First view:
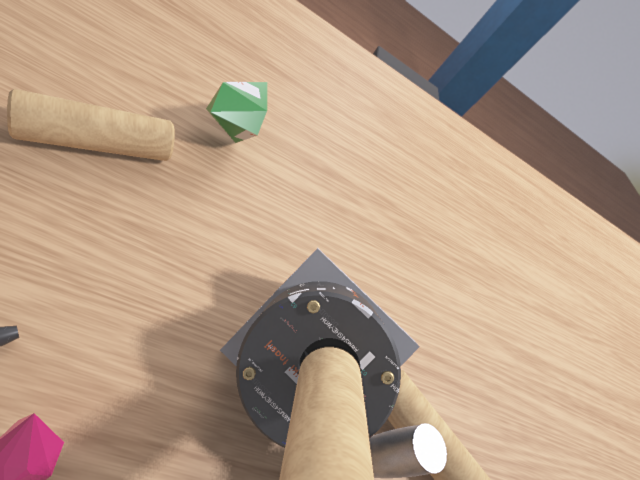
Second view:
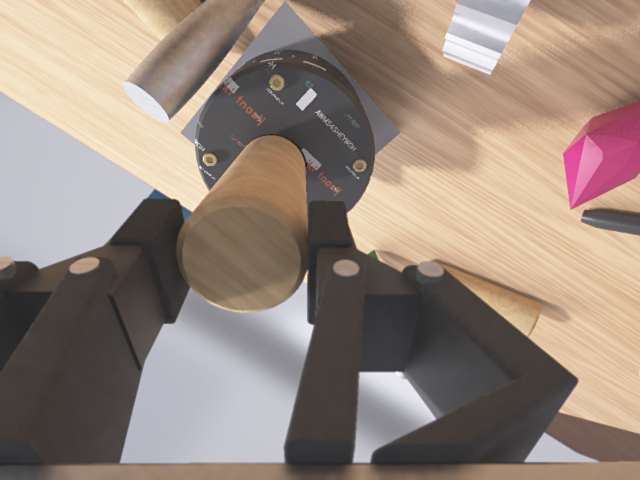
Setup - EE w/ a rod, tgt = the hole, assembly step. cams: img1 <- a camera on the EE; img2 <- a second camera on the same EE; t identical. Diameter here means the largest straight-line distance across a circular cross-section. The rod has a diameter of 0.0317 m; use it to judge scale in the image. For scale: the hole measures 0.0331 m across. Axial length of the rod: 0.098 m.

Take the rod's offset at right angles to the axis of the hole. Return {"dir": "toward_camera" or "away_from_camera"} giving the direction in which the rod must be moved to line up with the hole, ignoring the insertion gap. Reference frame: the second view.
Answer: {"dir": "away_from_camera"}

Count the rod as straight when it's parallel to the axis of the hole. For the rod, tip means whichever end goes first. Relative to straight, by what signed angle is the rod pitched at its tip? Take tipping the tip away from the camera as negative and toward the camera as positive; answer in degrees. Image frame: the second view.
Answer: -10°

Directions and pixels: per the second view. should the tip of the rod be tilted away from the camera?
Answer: no

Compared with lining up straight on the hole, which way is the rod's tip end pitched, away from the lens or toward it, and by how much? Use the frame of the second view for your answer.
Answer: Away from the lens, 10°
